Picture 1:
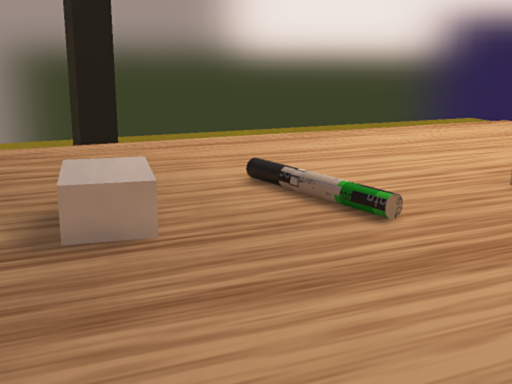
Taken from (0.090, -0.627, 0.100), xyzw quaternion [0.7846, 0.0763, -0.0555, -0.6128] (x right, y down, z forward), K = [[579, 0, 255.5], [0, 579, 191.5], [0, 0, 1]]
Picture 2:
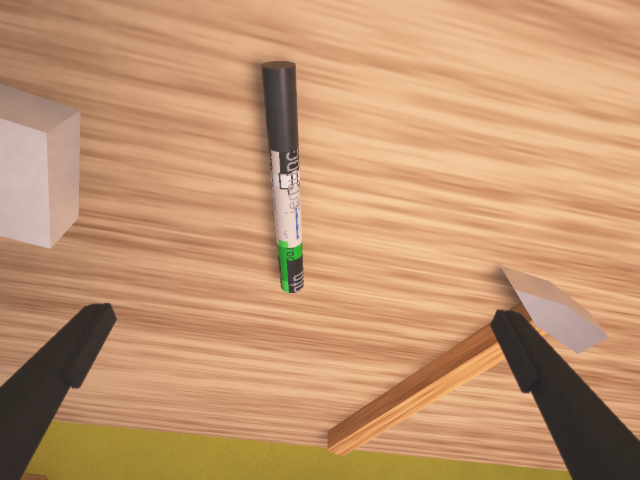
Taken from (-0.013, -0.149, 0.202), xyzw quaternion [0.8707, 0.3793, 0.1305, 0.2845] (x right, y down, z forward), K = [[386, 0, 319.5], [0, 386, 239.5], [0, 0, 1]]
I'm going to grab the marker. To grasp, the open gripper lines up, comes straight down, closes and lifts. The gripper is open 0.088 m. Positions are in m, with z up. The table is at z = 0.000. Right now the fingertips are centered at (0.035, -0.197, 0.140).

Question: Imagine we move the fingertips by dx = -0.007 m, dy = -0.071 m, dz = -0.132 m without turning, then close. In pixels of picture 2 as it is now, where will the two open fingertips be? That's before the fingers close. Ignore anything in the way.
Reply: (133, 191) and (288, 195)

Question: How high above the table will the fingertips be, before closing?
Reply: 0.008 m

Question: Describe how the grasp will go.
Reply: A finger hits the marker on the way in.

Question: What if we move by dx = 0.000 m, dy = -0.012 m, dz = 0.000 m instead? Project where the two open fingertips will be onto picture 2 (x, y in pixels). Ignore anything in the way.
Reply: (87, 334) and (447, 340)

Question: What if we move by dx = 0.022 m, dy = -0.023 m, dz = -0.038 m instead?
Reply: (180, 294) and (424, 298)
